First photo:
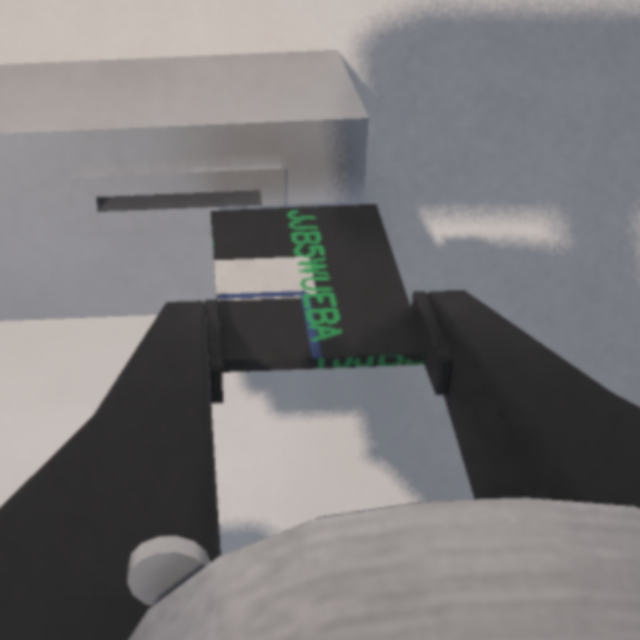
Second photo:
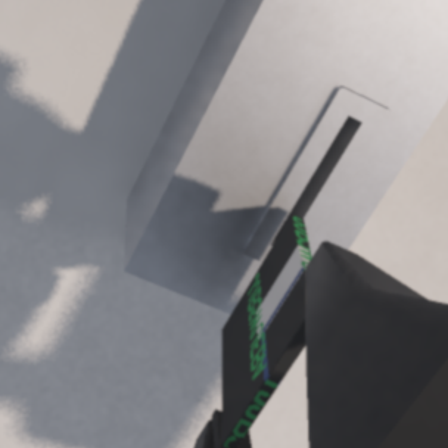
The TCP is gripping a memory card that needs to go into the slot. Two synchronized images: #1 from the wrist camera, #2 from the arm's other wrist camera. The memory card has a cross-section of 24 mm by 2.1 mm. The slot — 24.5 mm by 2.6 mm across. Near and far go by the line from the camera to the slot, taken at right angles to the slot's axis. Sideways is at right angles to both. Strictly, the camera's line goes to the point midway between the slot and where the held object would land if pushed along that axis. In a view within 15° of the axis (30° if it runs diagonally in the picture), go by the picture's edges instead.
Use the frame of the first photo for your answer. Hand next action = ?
Swing the memory card's tail end 5° closer to the camera, pivoting on its leading end. Move the memory card 16 mm left and 3 mm closer to the camera. Then guide it straight in.
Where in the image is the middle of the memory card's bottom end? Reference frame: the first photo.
(293, 212)
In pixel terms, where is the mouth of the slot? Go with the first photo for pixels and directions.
(179, 201)
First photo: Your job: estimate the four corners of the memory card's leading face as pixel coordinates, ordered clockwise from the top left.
(210, 209), (376, 202), (375, 214), (210, 221)
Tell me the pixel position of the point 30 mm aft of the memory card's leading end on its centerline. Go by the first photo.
(321, 352)
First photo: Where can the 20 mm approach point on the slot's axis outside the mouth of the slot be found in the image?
(180, 273)
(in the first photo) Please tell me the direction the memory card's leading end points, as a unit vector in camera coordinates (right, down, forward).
[-0.01, -0.58, 0.81]
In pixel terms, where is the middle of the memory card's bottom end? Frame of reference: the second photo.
(261, 275)
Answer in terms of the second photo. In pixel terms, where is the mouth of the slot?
(314, 186)
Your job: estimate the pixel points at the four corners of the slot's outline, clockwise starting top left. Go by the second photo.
(348, 115), (362, 122), (283, 251), (270, 245)
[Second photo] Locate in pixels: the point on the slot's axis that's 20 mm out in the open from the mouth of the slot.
(339, 243)
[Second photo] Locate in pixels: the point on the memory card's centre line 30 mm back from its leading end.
(269, 377)
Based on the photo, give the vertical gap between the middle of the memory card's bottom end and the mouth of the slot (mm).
3 mm
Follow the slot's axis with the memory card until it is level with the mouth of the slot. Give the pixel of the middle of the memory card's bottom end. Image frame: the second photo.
(259, 266)
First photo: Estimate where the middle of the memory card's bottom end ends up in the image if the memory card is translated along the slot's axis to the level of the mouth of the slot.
(290, 202)
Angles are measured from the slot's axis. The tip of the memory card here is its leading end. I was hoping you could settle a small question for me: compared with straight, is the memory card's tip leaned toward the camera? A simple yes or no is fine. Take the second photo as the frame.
No
